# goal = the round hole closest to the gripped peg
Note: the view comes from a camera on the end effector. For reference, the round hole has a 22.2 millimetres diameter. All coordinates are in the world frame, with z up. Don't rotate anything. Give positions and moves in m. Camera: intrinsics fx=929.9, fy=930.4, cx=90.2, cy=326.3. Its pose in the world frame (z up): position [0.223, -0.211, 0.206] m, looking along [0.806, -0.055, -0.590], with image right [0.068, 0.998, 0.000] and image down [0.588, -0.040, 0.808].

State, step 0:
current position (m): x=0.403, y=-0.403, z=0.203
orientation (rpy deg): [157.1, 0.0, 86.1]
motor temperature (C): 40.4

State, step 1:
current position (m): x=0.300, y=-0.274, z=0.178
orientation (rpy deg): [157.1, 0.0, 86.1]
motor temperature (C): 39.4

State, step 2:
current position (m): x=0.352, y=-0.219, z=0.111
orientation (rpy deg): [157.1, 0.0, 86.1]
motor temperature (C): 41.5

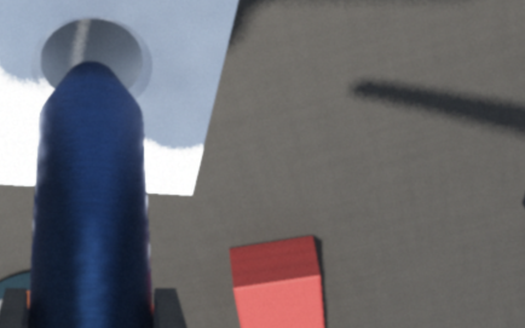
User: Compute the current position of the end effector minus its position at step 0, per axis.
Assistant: x=-0.051, y=0.184, z=-0.092

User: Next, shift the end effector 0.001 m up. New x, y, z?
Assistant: x=0.352, y=-0.219, z=0.112

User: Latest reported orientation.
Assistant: [157.1, 0.0, 86.1]
